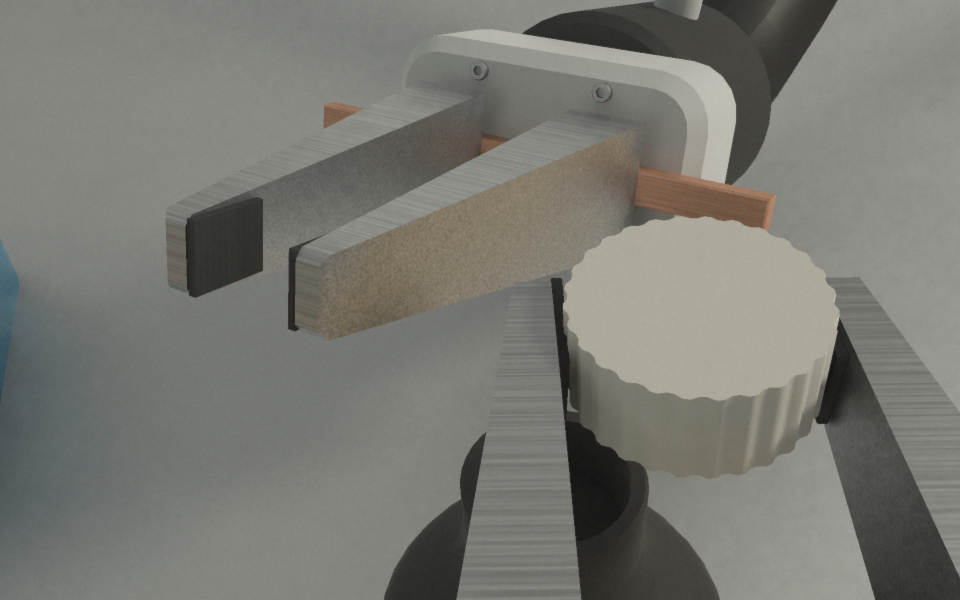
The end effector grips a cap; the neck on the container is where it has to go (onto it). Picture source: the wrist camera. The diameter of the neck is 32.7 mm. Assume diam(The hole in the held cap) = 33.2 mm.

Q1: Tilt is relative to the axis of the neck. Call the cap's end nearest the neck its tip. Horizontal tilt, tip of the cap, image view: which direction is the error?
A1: Right
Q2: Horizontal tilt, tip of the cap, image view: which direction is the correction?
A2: Left
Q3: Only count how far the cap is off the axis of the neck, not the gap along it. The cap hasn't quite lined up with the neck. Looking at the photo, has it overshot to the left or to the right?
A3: It has overshot to the right.
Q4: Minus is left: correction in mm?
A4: -20.3 mm
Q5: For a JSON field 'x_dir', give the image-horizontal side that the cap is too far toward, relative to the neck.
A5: right
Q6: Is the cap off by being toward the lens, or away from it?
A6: Toward the lens, 1.5 mm.
